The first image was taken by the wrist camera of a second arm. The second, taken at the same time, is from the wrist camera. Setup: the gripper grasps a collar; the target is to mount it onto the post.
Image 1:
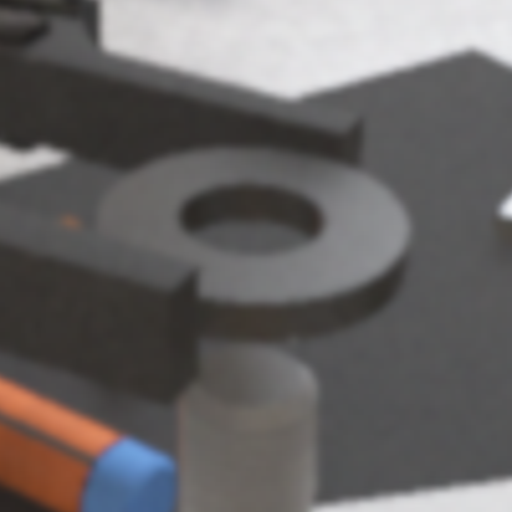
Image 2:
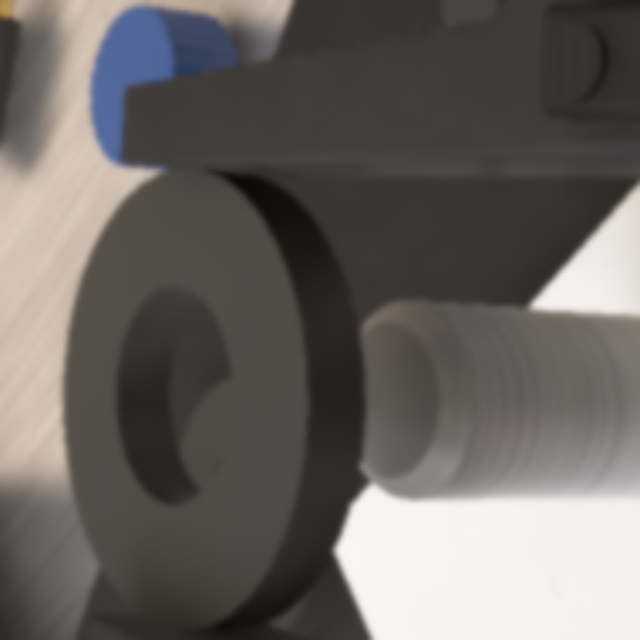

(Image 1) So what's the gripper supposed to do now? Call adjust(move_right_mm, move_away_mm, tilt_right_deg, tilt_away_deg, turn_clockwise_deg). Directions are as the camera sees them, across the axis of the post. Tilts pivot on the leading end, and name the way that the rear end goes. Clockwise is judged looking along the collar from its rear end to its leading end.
adjust(0.1, -0.1, 0, 0, 0)
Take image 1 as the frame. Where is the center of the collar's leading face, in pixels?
(250, 257)
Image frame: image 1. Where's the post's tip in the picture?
(248, 375)
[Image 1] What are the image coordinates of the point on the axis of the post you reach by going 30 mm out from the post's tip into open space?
(254, 169)
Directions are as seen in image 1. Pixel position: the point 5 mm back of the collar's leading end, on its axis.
(251, 222)
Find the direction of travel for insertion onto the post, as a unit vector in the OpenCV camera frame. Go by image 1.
[0.00, 0.94, 0.35]
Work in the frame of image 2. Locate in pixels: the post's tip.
(387, 399)
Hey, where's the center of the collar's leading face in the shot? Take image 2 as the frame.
(227, 395)
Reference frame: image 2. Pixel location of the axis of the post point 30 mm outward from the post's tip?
(100, 391)
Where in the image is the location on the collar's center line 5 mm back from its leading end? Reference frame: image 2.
(178, 394)
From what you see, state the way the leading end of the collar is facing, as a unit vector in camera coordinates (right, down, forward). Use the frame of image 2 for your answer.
[0.90, 0.10, 0.43]
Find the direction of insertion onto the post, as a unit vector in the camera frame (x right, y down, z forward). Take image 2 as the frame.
[0.90, 0.10, 0.43]
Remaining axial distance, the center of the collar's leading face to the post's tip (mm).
17 mm
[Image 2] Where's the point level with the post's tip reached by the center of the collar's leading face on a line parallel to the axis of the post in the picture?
(388, 399)
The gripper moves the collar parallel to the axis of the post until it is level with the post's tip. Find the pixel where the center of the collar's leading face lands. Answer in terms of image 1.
(247, 375)
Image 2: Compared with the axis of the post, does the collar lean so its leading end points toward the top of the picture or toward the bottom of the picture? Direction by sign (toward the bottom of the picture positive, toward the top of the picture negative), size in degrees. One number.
0
